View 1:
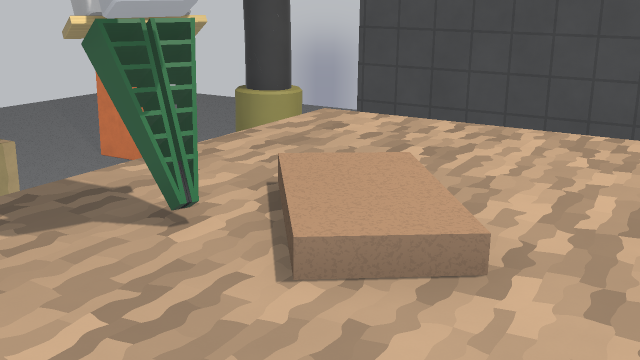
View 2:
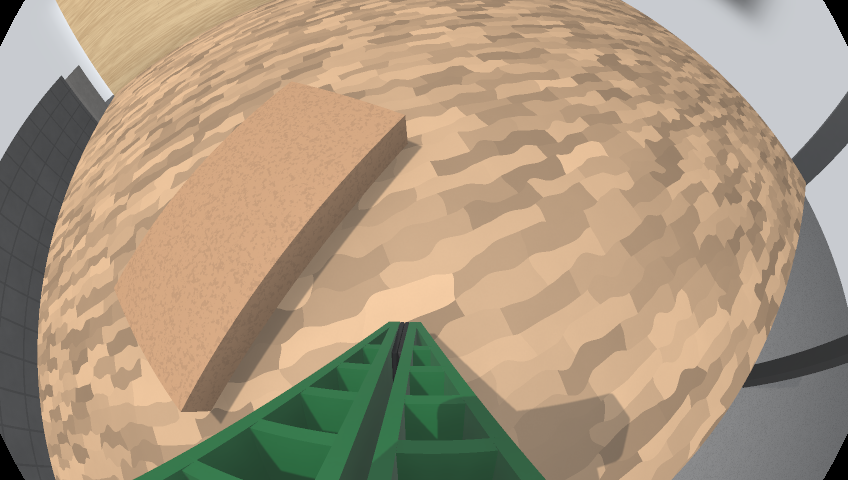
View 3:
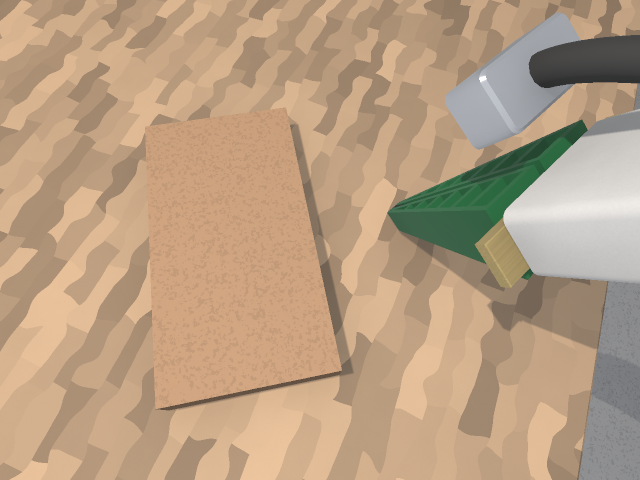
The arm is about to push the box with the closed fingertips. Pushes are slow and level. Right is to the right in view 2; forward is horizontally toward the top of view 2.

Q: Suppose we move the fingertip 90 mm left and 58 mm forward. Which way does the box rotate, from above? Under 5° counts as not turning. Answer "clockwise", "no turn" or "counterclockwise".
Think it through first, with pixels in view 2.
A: The push goes from [405, 339] to [248, 220].
In view 2, it goes mostly left.
The center of mass is at [238, 214].
The push's line passes through the center of mass.
Pushing left, through the center of mass, slides it with almost no turn.
Answer: no turn
